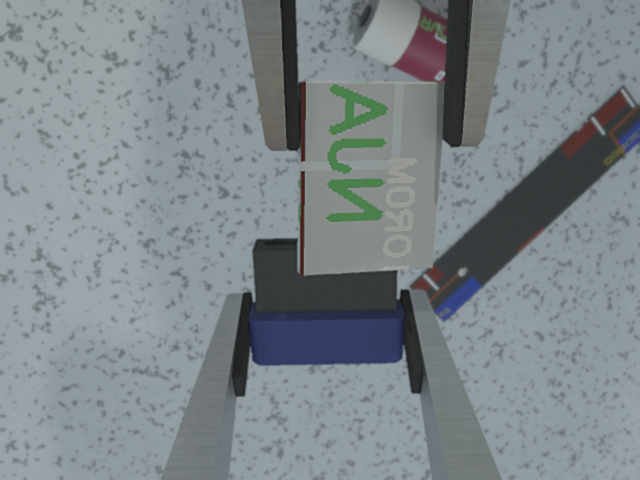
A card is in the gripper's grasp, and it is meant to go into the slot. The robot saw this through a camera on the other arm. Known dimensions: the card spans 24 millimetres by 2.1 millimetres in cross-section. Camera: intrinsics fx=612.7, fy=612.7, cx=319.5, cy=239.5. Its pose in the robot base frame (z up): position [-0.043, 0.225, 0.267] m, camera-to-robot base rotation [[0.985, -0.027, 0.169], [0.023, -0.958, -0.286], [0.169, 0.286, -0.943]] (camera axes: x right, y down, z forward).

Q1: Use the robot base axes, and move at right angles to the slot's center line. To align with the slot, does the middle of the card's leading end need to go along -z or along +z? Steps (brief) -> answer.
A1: Move right ≈ -7.6 mm, along [0.98, 0.04, 0.20]
Move farther from the camera ≈ 17.1 mm, along [0.20, 0.04, -0.98]
z: -7.6 × 0.2 + 17.1 × -0.98 = -18.3 mm
Answer: -z
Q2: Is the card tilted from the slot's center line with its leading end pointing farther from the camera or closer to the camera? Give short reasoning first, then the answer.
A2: Leading end at (365, 270)
30 mm back along its center line: (373, 94)
If it were straight, that would be at (366, 95)
The difference has a component of 0.7 px farther from the camera
At about 0.7 px/mm, that's 0.7 / 0.7 = 1.0 mm
Its back end leans asin(1.0 / 30) = 2° that way, so its leading end points closer to the camera
Answer: Closer
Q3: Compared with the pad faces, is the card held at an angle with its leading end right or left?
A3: Left
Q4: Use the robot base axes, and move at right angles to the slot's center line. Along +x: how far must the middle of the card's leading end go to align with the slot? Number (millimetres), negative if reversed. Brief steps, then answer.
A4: Move right ≈ -7.6 mm, along [0.98, 0.04, 0.20]
Move farther from the camera ≈ 17.1 mm, along [0.20, 0.04, -0.98]
x: -7.6 × 0.98 + 17.1 × 0.2 = -4.0 mm
Answer: -4.0
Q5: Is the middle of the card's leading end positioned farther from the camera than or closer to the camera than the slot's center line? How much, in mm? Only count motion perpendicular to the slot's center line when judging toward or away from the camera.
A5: Closer, 17.1 mm
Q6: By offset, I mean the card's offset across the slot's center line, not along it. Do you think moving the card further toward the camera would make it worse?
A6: Yes
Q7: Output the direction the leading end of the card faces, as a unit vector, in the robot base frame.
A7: [0.01, -1.00, -0.01]
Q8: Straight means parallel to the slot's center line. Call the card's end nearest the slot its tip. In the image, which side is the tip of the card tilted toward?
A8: Left
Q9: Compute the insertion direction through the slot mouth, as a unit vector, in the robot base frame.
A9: [0.05, -1.00, -0.03]
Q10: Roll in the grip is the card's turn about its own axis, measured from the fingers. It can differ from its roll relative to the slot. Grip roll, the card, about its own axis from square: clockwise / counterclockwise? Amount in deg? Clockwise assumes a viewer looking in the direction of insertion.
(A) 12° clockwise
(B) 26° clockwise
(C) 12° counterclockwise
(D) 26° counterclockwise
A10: C
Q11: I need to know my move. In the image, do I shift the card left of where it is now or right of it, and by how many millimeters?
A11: Left of it, 7.6 mm
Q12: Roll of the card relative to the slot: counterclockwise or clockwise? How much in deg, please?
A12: Counterclockwise, 12°
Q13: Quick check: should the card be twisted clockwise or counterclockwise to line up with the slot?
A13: clockwise
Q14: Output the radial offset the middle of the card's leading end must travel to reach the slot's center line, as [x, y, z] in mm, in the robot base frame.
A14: [-4.0, 0.4, -18.3]
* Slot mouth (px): (324, 242)
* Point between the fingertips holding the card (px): (372, 145)
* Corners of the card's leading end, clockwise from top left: (297, 271), (428, 264), (432, 268), (299, 276)
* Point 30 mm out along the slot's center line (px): (321, 90)
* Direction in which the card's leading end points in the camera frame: [-0.02, 0.96, 0.30]
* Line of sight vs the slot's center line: 71°
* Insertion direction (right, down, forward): [0.02, 0.94, 0.33]
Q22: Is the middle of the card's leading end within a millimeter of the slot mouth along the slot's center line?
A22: Yes
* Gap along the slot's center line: 0.7 mm
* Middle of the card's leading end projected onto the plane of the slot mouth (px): (365, 273)
